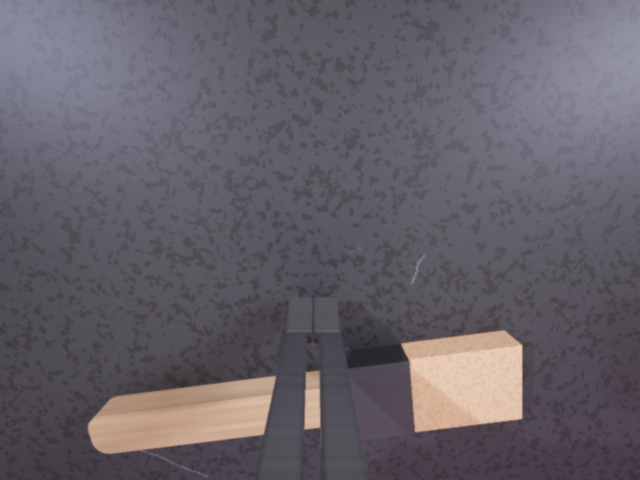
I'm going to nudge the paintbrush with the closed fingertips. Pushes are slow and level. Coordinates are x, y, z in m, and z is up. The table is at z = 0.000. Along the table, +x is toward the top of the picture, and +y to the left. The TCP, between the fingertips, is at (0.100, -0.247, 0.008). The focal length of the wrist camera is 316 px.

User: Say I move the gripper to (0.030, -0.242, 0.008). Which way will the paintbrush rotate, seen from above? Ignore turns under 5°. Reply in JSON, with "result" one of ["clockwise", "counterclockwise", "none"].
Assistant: {"result": "counterclockwise"}
